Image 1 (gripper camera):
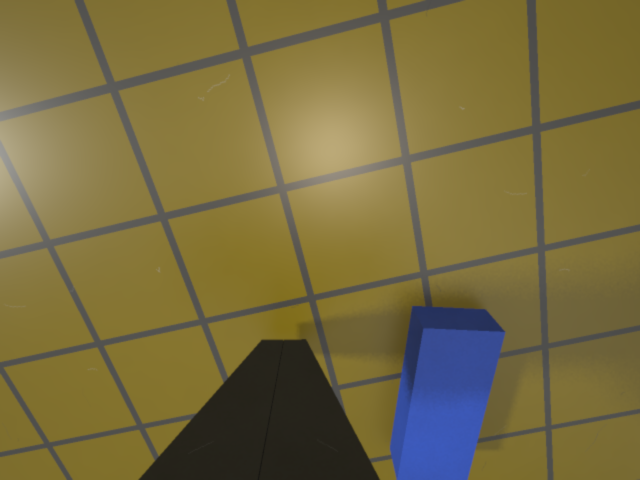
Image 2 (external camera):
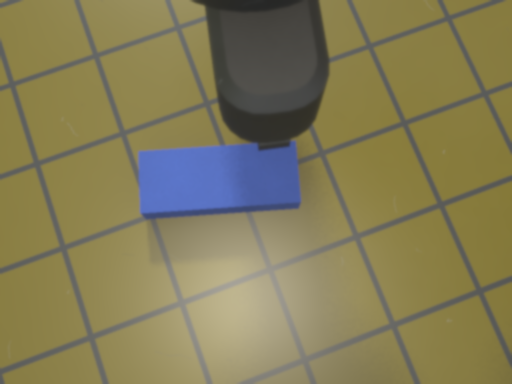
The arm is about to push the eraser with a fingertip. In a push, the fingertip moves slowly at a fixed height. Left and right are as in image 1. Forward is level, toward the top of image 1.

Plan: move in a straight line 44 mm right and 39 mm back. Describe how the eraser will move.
It slides, and turns counterclockwise by about 25° (seen from above).

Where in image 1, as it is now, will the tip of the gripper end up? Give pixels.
(418, 450)
